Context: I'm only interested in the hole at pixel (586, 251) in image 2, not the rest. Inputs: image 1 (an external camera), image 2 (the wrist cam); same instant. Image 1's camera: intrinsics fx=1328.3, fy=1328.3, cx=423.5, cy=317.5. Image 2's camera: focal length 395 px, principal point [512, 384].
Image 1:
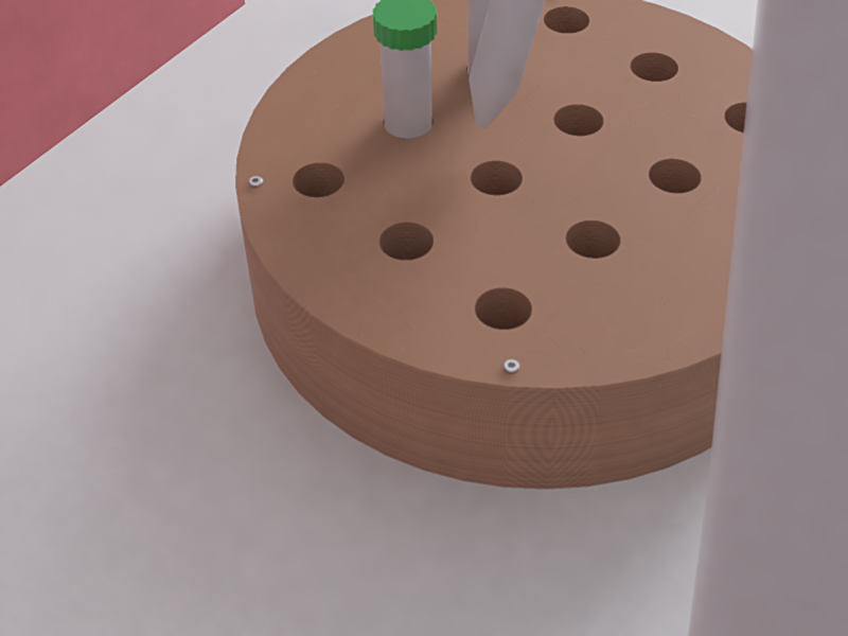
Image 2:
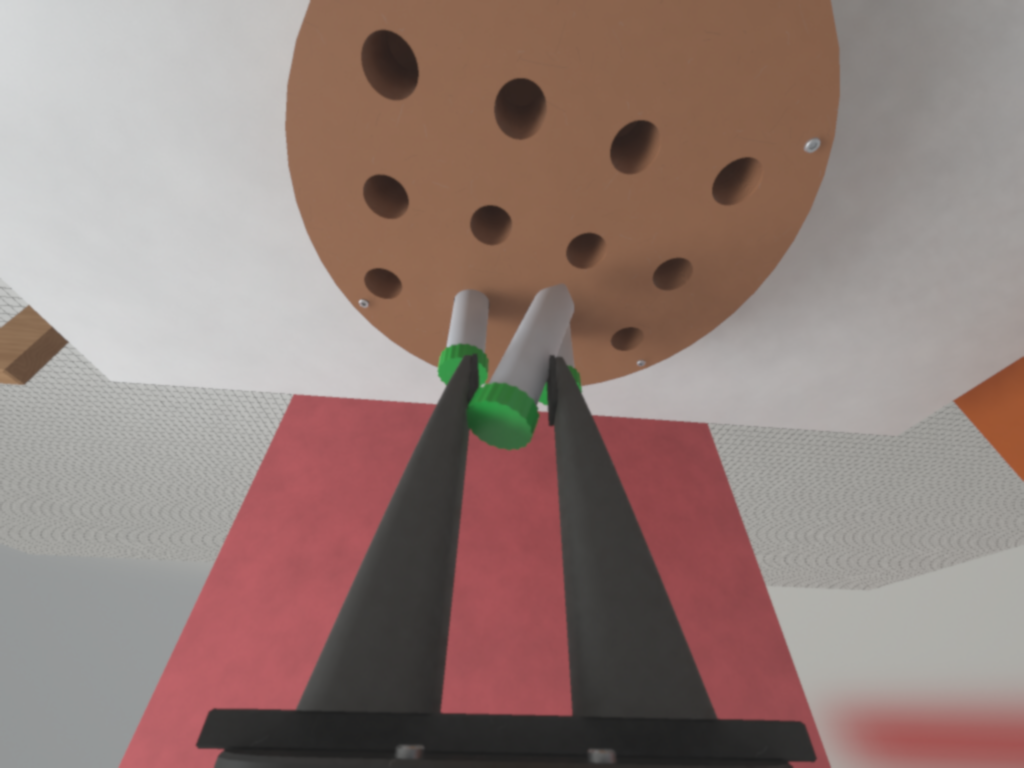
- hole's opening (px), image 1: [496, 177]
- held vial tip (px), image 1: [482, 125]
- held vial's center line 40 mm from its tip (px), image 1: [510, 26]
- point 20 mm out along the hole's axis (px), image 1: [497, 136]
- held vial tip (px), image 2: [562, 287]
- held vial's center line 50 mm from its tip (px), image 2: [533, 349]
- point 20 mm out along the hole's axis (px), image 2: [591, 276]
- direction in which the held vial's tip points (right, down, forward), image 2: [0.31, -0.66, 0.68]
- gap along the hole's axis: 12.3 mm
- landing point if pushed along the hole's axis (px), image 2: [560, 272]
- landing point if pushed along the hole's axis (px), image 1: [481, 150]
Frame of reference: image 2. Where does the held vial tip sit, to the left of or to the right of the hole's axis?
left
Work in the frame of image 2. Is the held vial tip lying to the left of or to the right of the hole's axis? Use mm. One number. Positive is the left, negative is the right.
13.8
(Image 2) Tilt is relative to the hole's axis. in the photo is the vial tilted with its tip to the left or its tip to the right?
right
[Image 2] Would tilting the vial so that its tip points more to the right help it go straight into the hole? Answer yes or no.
no
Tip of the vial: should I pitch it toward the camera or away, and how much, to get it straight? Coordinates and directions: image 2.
Toward, 10°
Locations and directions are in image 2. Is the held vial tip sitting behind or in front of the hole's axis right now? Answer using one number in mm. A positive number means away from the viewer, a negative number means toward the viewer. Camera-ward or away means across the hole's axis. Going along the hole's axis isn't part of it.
9.1
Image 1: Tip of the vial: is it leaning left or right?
Left.
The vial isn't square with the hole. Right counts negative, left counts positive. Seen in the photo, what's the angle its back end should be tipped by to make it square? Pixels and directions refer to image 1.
13°
